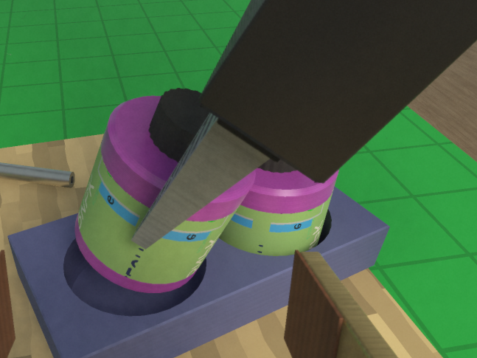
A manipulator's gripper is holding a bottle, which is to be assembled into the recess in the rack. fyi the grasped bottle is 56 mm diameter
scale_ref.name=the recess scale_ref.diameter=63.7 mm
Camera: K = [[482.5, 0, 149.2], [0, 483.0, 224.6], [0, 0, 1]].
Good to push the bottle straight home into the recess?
No. Tilt the bottle's upper end 19 deg to the left and 7 deg further from the camera, pivoting on its lower end. Then guide it straight in.

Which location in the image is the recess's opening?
(135, 259)

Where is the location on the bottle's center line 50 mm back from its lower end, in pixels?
(179, 153)

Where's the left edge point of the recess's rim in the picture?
(63, 262)

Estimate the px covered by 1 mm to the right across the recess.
2.2

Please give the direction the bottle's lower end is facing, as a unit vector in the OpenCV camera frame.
[-0.32, 0.65, 0.69]

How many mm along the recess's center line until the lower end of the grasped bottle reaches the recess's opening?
10.9 mm

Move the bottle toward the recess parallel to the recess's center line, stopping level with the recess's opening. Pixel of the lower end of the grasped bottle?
(138, 259)

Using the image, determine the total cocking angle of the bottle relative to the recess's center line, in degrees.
20 deg
